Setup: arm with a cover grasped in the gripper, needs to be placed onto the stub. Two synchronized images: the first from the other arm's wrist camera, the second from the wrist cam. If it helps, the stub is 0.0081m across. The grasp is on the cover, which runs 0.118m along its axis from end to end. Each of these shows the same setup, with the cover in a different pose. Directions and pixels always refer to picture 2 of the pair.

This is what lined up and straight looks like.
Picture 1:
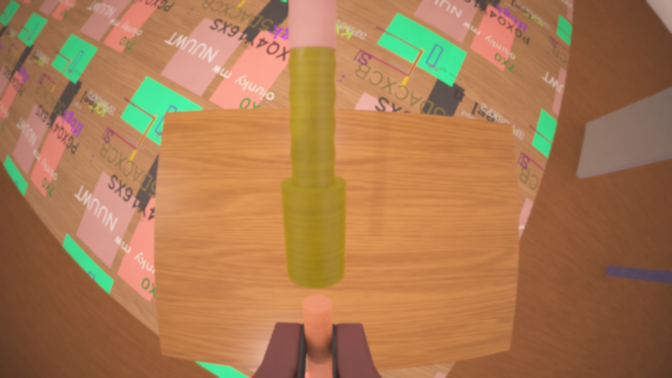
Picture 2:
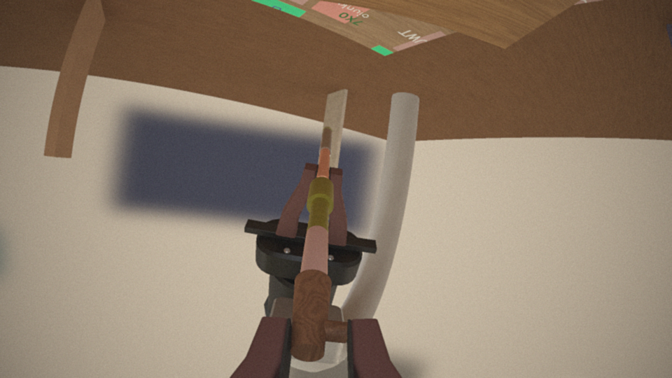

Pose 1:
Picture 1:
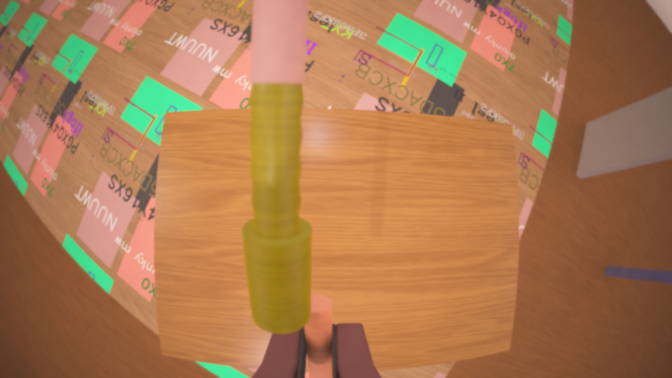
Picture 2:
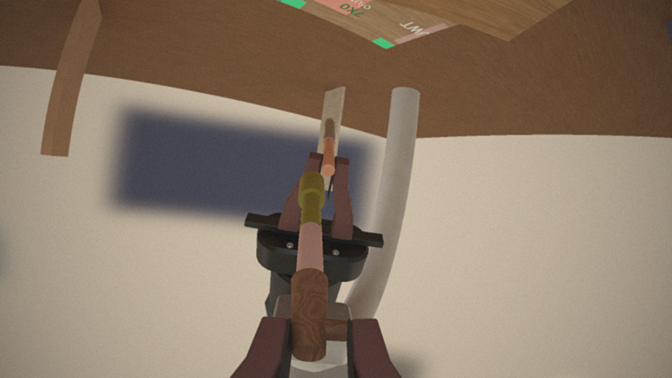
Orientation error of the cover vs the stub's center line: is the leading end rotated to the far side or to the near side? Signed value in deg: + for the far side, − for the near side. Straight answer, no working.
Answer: -1.5
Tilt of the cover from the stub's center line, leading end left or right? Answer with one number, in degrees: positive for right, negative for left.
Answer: -2.7
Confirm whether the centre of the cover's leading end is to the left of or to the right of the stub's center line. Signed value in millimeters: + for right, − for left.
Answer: -9.3

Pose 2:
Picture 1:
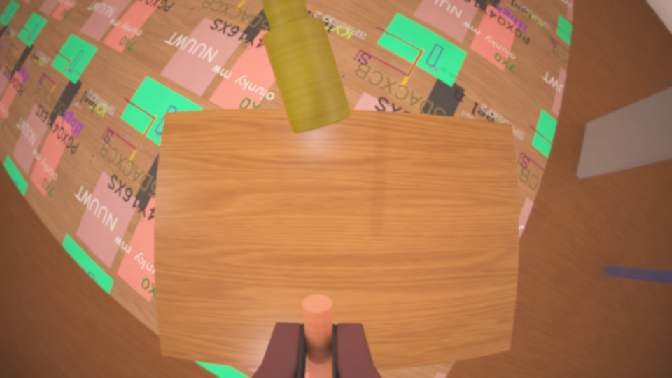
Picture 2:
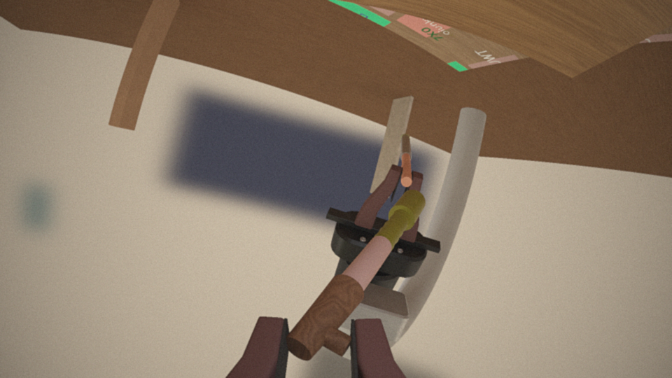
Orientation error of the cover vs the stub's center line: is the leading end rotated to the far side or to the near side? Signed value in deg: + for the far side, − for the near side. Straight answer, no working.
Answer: 3.1
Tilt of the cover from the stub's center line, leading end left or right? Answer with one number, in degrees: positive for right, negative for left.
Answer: 16.8
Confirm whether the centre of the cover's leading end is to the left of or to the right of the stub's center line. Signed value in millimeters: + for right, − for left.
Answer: 4.4

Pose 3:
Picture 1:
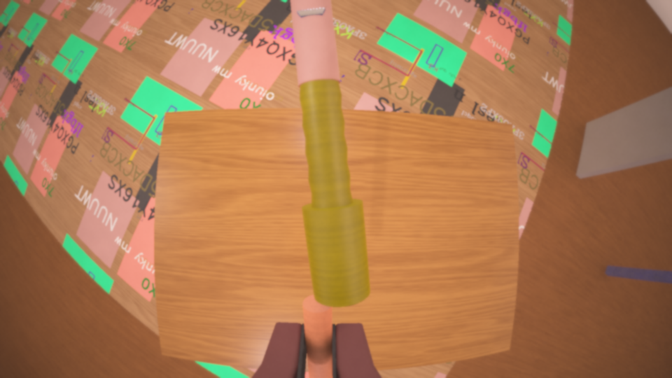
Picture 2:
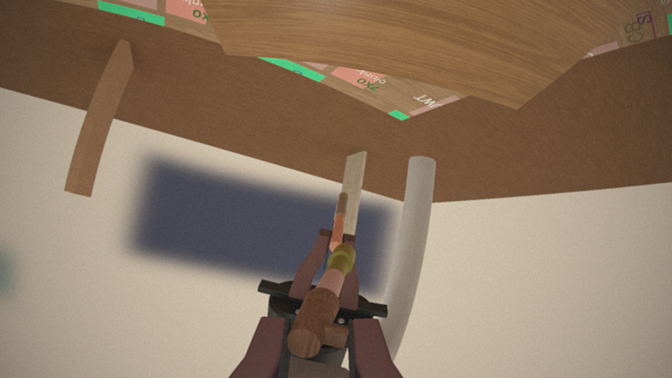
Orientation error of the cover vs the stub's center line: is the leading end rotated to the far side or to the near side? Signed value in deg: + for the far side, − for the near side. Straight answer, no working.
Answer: 11.6
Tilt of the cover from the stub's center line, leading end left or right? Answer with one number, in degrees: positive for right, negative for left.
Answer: 5.0
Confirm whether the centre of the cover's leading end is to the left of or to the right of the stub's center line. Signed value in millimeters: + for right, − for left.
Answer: 6.6

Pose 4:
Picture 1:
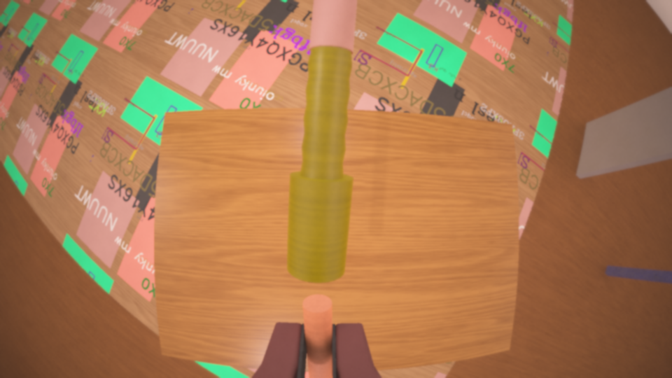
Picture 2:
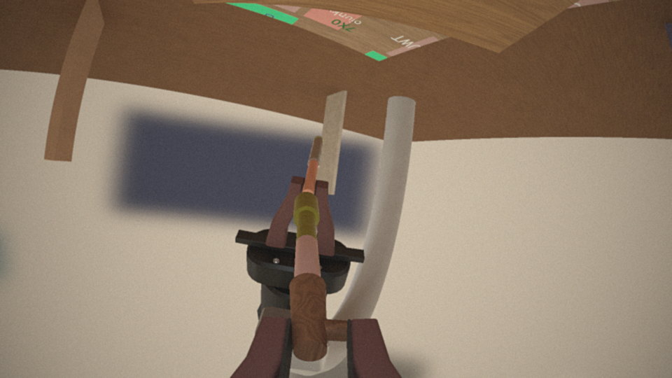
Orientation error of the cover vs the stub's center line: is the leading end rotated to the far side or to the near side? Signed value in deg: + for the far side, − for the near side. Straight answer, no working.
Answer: 6.1
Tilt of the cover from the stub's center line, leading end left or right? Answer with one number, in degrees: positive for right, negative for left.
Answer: -4.1
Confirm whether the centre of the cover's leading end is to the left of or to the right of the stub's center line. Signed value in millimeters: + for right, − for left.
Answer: 0.0

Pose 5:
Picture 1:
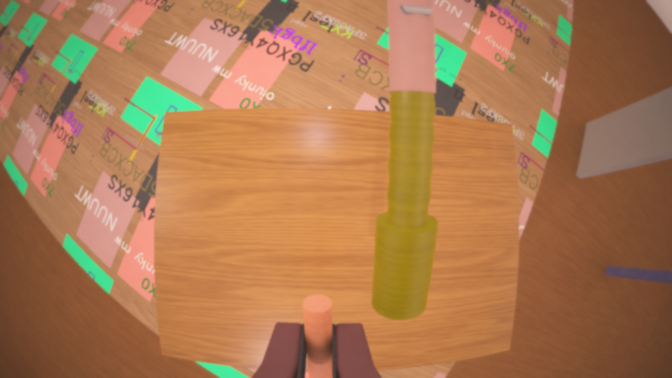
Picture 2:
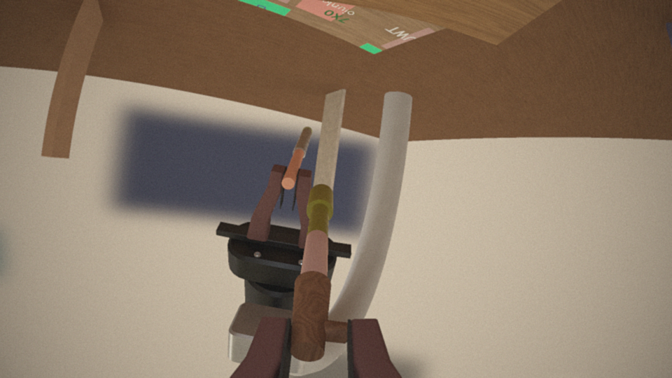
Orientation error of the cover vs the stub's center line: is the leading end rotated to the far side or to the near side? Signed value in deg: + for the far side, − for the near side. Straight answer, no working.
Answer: 2.5
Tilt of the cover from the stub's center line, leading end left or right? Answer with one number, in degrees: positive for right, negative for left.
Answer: 0.5
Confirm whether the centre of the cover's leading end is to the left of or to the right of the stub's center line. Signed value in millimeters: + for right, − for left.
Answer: 22.2
